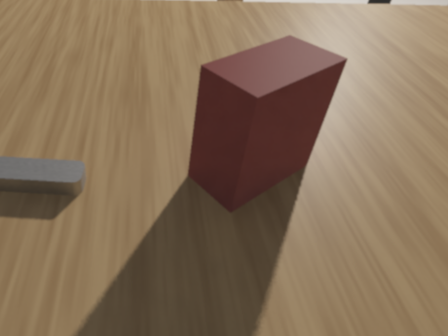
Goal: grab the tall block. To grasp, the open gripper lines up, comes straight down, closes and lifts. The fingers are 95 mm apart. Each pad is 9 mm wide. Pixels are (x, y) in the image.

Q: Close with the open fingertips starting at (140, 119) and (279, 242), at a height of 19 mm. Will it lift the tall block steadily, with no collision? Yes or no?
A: No
